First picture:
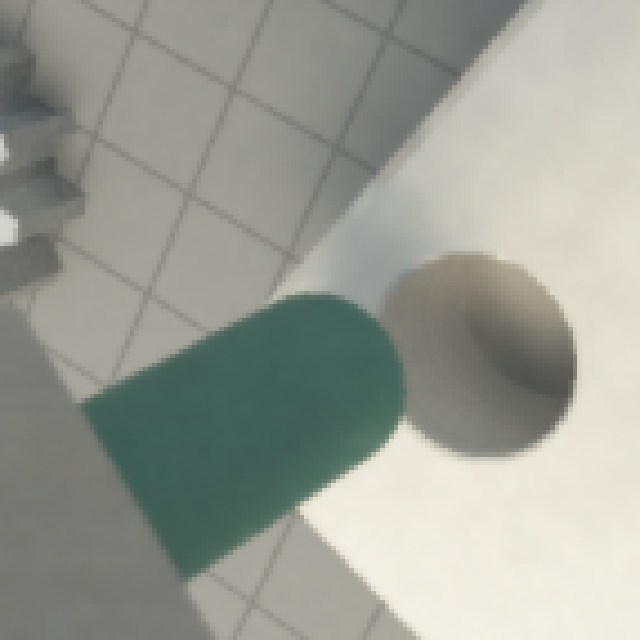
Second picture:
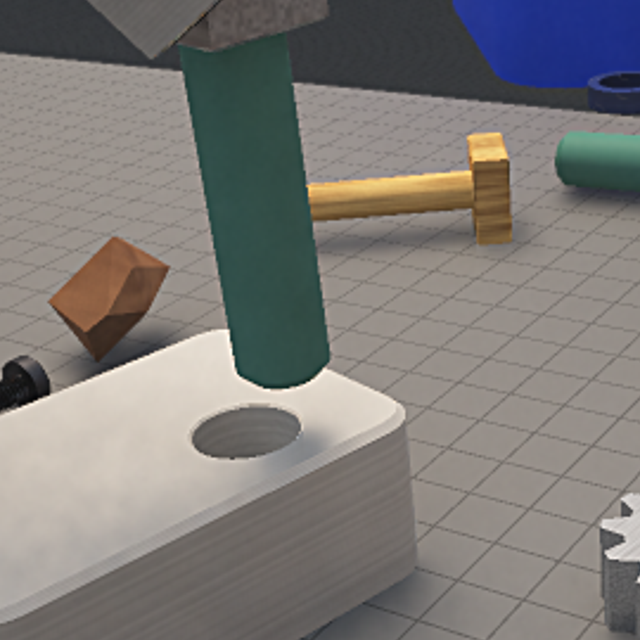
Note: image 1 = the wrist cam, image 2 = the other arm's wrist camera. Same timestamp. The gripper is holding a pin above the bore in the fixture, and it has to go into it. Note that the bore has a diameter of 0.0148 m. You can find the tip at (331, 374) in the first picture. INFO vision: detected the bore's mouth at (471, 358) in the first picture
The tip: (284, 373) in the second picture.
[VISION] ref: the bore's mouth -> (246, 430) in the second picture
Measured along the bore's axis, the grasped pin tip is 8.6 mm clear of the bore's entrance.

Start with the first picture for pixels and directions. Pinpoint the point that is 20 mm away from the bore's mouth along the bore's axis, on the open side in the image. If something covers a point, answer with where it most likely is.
(345, 441)
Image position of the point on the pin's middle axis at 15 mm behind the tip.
(229, 435)
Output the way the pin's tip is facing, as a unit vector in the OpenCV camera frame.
[0.58, -0.28, 0.76]
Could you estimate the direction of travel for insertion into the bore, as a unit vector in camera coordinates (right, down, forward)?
[0.59, -0.29, 0.75]
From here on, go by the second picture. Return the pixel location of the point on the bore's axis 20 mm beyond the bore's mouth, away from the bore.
(224, 292)
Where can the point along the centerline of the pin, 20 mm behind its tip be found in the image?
(262, 228)
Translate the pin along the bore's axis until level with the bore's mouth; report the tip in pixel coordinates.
(292, 431)
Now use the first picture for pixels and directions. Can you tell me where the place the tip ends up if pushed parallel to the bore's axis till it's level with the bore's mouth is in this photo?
(385, 341)
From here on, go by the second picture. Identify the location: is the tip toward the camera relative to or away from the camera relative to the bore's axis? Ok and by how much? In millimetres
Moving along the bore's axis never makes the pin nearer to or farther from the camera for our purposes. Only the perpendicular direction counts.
Toward, 2.2 mm
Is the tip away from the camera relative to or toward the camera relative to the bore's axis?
Toward
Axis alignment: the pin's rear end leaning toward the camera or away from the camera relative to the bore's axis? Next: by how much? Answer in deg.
Toward, 1°
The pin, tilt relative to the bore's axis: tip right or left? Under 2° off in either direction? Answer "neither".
neither
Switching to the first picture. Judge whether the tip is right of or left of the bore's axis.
Left
